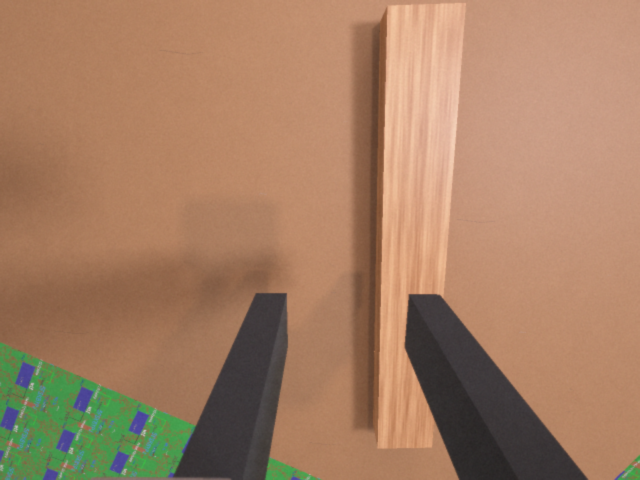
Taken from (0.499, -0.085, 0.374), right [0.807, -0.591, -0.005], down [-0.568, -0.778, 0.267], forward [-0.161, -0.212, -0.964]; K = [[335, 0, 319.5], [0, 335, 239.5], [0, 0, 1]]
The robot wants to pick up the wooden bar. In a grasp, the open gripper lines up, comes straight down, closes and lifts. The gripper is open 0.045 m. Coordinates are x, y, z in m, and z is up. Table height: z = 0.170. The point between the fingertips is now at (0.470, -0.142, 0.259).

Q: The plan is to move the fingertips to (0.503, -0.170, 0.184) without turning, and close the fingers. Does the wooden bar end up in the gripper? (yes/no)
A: yes
